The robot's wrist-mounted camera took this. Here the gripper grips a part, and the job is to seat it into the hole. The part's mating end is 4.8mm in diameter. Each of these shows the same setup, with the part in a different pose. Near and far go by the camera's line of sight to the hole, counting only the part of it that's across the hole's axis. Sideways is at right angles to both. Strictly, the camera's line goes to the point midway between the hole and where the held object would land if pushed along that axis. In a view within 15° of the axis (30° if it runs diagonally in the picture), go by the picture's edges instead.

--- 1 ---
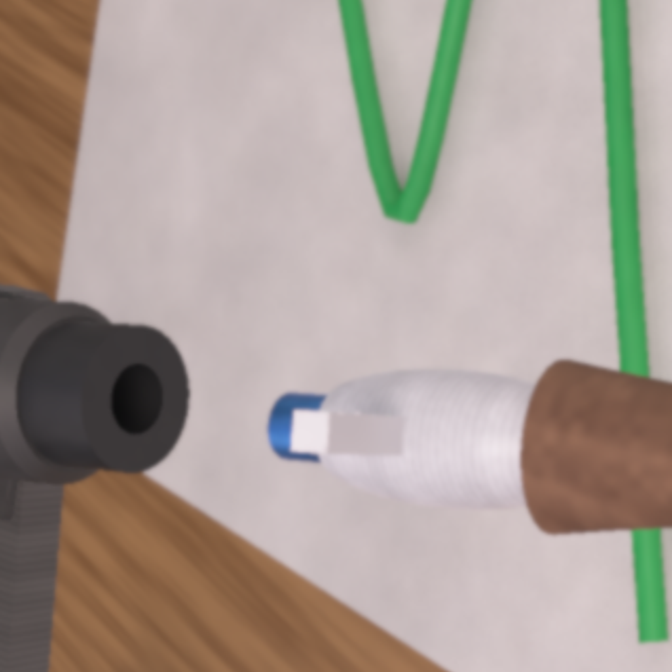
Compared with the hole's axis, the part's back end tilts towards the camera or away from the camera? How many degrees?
Away, 5.8 deg
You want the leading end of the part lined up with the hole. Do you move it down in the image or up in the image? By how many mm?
Up, 1.0 mm
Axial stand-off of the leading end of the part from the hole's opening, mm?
17.4 mm

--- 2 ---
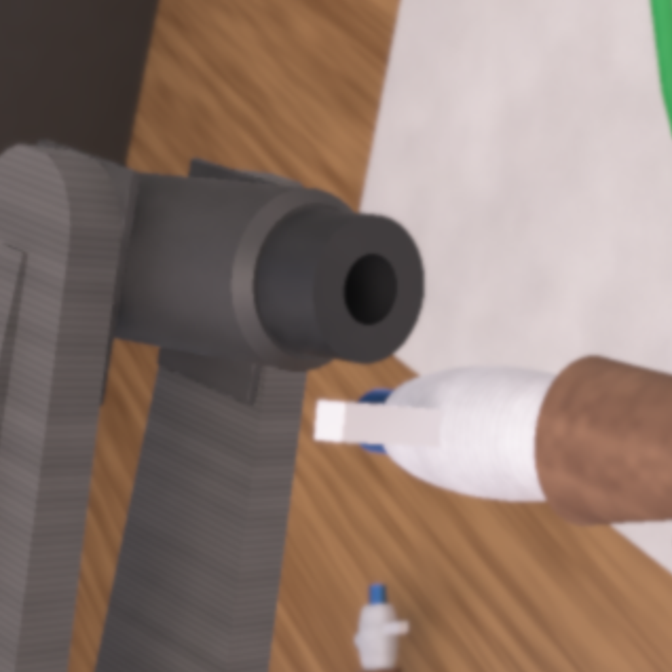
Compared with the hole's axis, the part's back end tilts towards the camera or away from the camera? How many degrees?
Towards, 0.9 deg
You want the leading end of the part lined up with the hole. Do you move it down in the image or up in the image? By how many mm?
Up, 9.7 mm
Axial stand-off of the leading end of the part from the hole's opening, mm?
2.1 mm

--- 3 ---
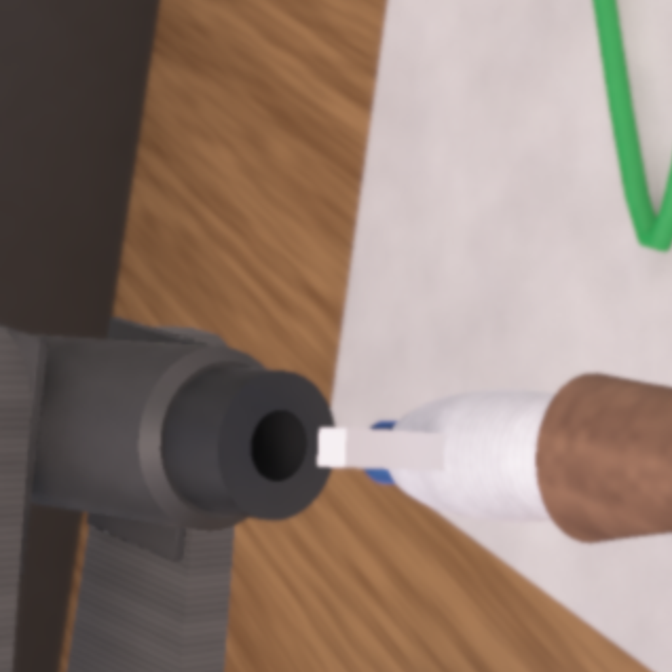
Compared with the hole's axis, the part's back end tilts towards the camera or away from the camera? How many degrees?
Towards, 1.7 deg
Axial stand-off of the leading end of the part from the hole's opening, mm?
5.9 mm

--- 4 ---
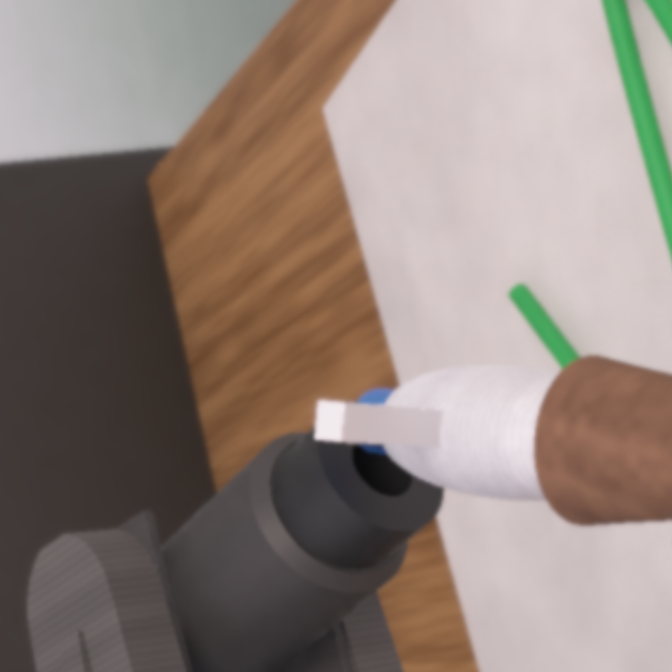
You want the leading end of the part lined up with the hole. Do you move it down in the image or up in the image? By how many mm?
Down, 2.9 mm
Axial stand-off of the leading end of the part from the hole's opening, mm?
3.2 mm

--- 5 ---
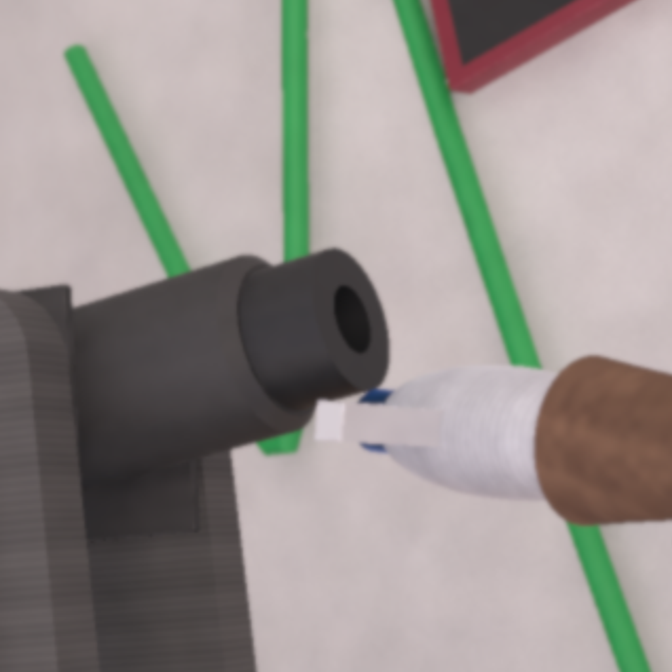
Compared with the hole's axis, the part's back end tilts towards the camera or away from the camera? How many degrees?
Towards, 22.5 deg
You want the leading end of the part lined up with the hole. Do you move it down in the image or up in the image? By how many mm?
Up, 7.9 mm
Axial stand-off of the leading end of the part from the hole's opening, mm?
1.1 mm

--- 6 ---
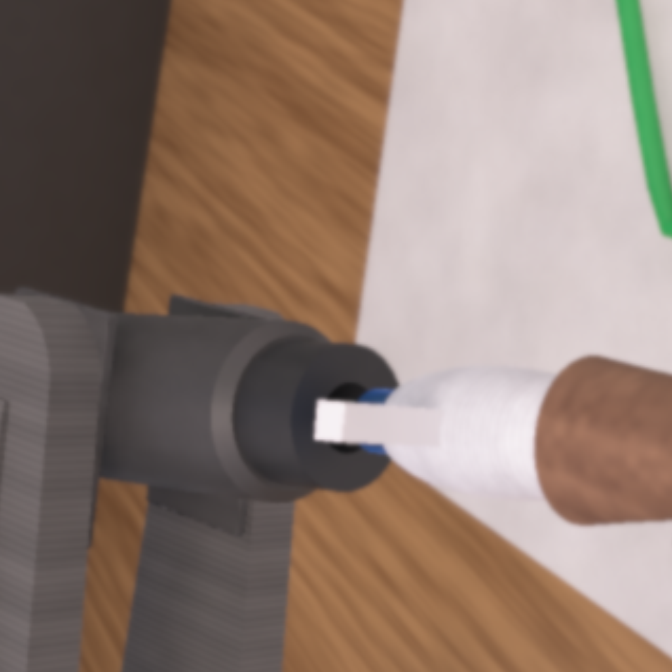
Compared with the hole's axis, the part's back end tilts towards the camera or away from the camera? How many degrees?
0.0 deg
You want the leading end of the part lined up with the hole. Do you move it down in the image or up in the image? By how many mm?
0.0 mm
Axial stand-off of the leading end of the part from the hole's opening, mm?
2.8 mm

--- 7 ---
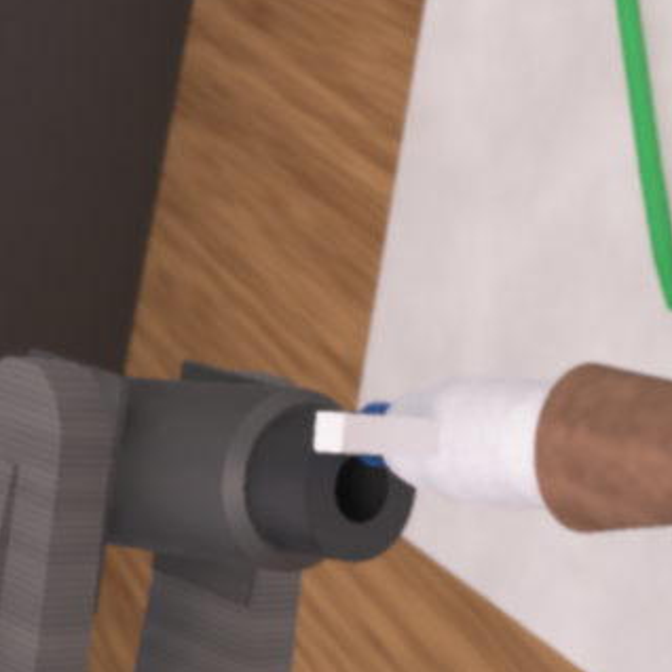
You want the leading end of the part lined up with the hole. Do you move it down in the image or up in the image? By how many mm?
Down, 4.2 mm
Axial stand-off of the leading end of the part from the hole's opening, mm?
0.9 mm

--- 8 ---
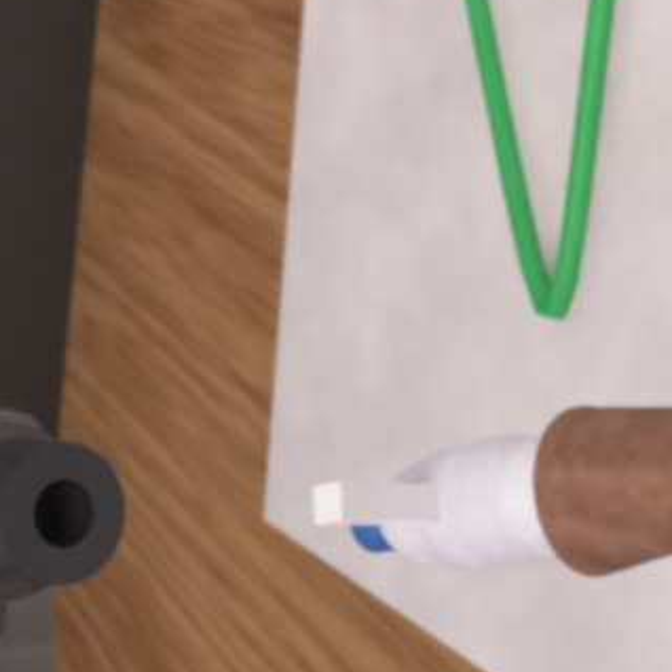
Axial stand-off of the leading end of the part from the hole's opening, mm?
25.1 mm
